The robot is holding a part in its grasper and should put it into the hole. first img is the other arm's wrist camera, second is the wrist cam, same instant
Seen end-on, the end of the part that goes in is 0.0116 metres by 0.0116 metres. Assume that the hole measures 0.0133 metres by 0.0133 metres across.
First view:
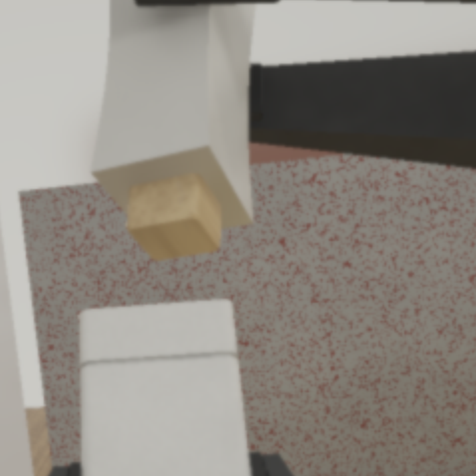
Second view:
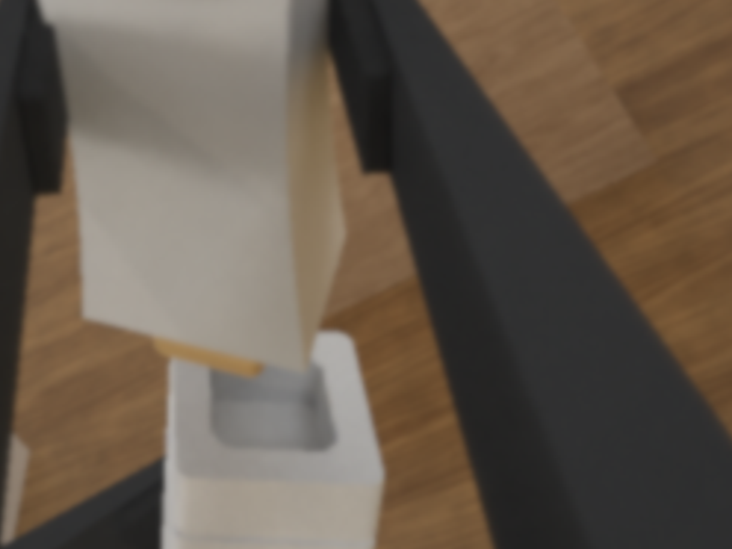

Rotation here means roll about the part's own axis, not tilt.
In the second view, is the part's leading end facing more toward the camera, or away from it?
Away

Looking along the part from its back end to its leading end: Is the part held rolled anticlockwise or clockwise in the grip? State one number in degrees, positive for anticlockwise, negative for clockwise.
-21

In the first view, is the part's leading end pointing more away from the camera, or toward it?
Toward
